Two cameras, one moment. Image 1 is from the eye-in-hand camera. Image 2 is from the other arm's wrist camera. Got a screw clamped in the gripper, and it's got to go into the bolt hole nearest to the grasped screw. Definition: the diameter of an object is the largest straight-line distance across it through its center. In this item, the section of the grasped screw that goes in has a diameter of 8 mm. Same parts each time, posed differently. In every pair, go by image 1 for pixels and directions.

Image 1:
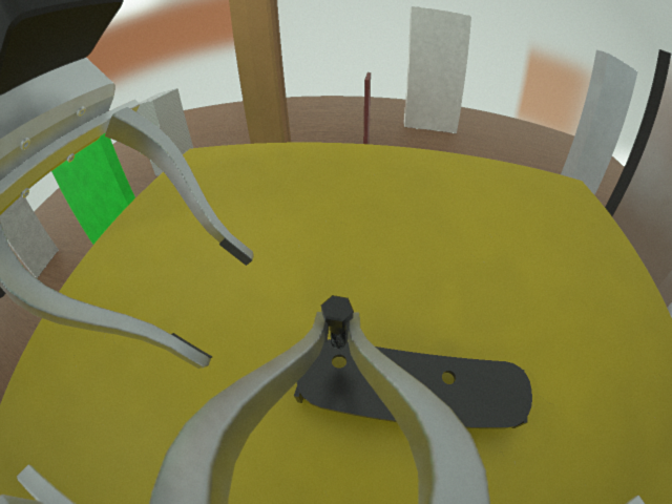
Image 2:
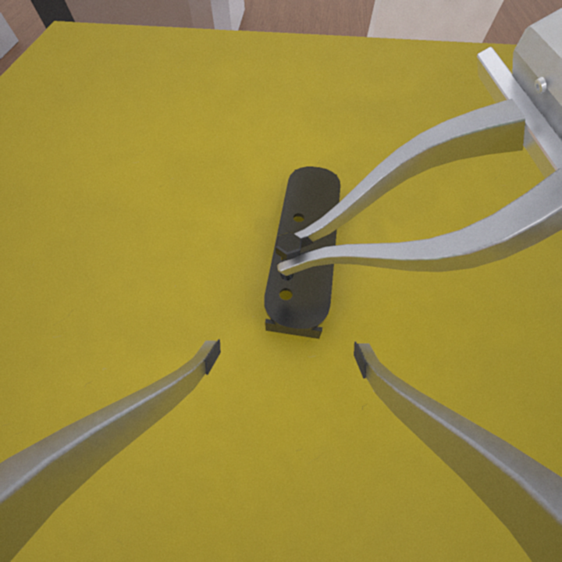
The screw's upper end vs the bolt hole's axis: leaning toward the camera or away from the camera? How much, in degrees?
0.0°

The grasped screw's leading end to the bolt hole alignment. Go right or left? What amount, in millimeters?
0 mm

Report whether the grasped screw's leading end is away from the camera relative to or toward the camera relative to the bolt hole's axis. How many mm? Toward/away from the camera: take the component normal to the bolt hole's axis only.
0 mm

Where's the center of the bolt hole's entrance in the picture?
(339, 361)

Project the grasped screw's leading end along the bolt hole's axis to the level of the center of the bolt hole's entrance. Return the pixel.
(339, 361)

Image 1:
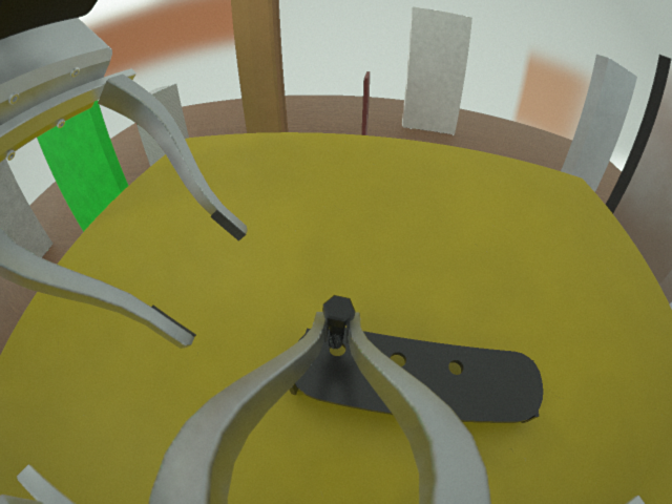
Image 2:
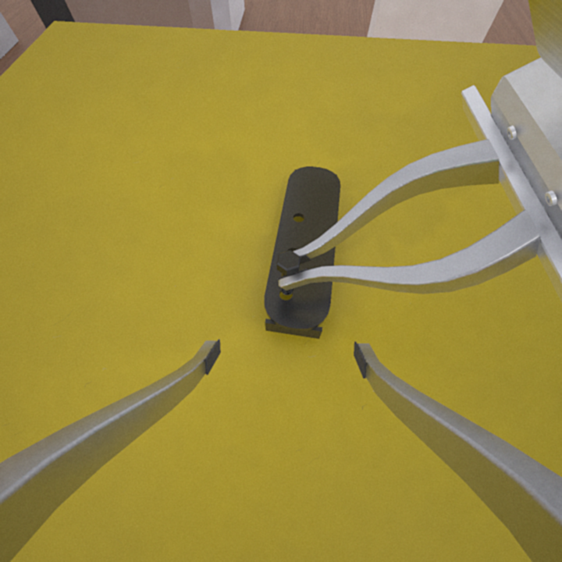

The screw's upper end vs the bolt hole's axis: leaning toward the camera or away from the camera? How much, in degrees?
0.1° away

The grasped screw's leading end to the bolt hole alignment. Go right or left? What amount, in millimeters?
1 mm right

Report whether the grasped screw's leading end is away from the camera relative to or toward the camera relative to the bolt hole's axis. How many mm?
1 mm toward

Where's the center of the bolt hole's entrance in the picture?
(337, 348)

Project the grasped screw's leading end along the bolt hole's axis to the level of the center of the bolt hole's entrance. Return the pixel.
(335, 349)

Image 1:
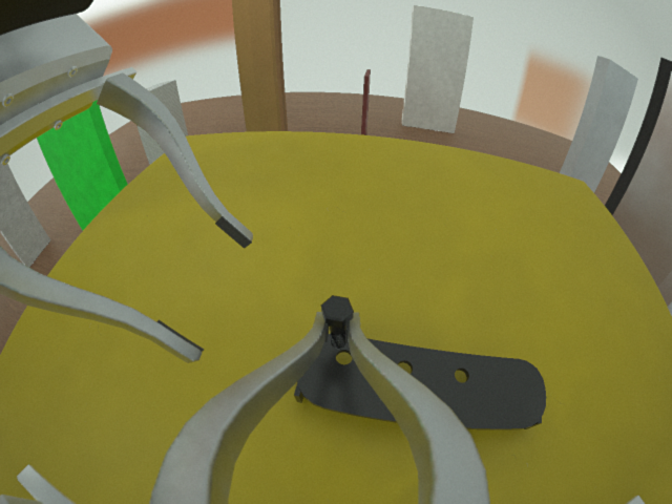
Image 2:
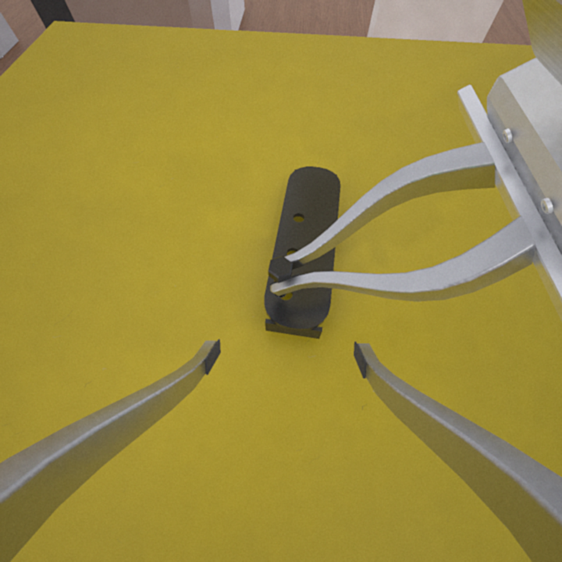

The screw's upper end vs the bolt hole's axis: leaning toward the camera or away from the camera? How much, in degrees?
0.4° away

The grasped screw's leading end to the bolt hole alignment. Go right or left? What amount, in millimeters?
4 mm right

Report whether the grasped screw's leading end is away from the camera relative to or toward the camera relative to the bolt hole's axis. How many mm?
4 mm away

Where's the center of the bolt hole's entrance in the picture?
(344, 357)

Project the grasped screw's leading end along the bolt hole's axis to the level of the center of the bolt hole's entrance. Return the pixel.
(338, 350)
